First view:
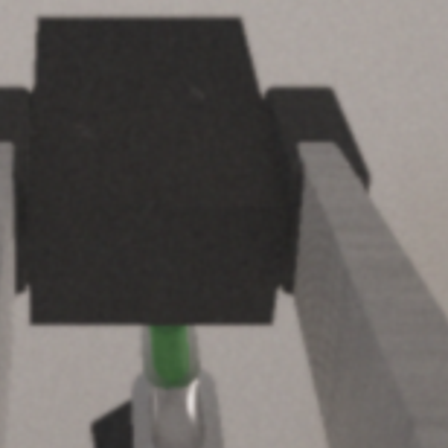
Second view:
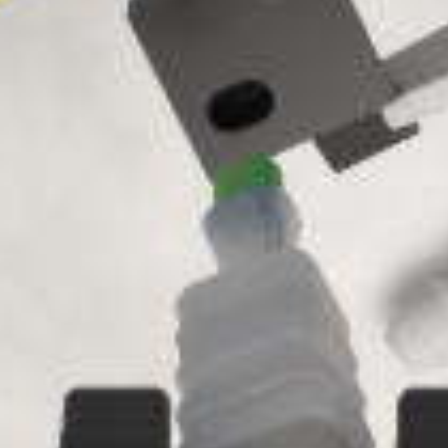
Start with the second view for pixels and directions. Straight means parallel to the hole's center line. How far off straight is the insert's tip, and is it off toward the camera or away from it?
6.4°, toward the camera
